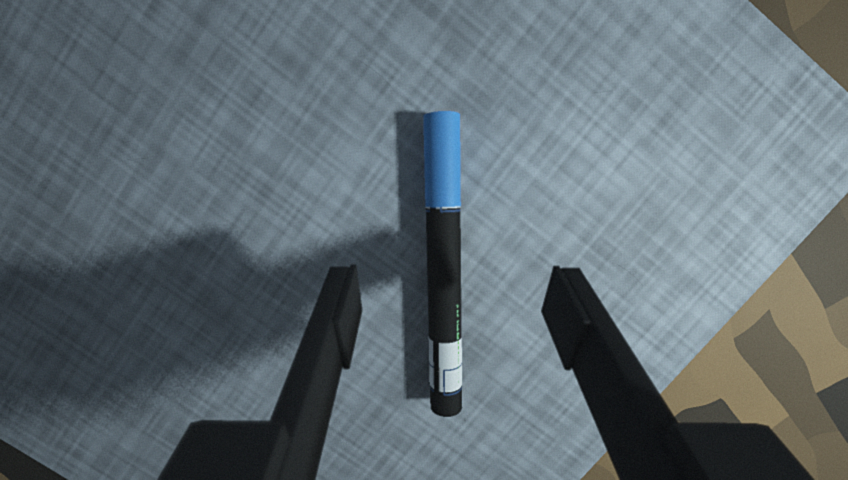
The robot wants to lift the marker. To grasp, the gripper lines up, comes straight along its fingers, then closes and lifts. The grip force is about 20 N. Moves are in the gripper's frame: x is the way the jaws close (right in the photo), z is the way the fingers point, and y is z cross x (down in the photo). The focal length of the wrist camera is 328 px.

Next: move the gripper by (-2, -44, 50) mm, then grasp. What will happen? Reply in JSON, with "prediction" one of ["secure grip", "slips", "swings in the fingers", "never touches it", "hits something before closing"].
{"prediction": "never touches it"}

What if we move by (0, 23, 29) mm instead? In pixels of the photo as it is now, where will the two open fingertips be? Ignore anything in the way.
(375, 283) and (516, 284)

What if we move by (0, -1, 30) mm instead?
(371, 238) and (524, 238)

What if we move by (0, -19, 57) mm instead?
(376, 172) and (516, 173)

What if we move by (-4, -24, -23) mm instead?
(317, 277) and (577, 278)

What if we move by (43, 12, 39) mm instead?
(469, 250) and (607, 251)

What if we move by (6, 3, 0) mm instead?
(378, 293) and (562, 294)

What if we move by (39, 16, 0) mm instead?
(470, 320) and (643, 321)
